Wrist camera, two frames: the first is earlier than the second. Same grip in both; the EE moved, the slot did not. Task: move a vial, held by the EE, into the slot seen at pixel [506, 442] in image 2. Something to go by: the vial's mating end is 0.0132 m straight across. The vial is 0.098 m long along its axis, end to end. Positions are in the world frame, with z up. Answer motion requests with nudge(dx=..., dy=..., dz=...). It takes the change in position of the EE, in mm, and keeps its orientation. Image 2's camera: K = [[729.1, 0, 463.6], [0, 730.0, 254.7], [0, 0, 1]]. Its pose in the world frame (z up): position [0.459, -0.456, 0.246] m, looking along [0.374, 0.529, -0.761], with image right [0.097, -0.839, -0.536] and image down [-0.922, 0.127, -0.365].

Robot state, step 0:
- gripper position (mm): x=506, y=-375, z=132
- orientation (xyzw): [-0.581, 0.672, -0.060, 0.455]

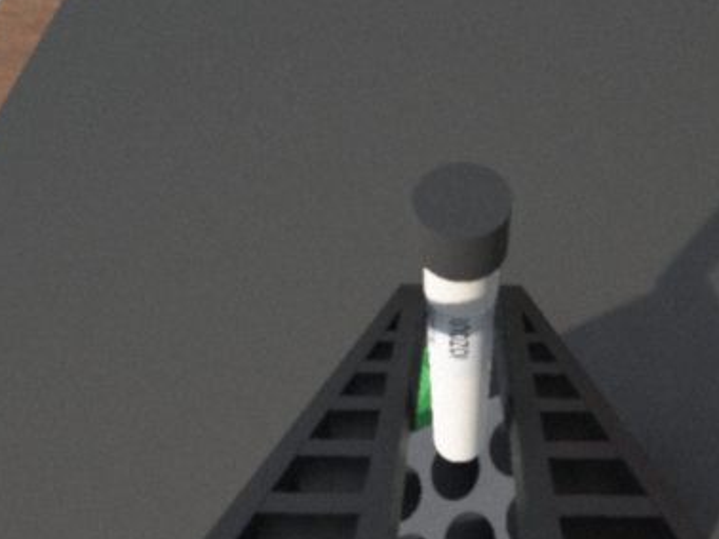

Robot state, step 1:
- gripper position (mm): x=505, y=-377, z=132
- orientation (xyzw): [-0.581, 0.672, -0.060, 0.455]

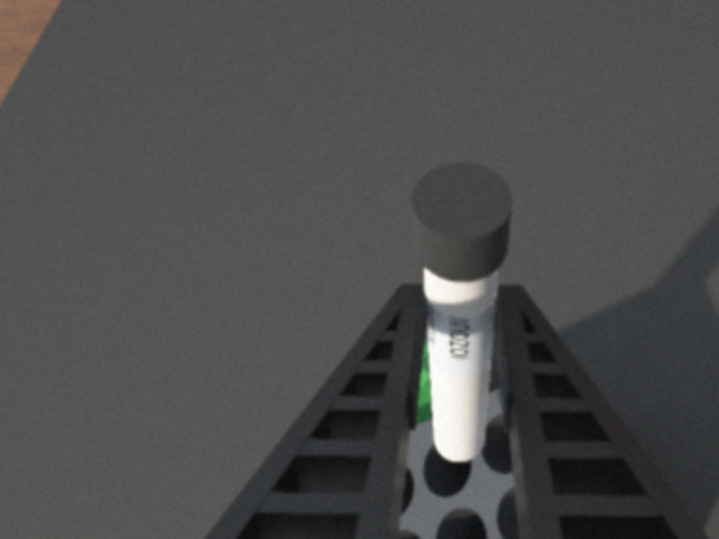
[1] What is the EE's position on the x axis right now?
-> 505
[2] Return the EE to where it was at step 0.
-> nudge(dx=1, dy=2, dz=0)
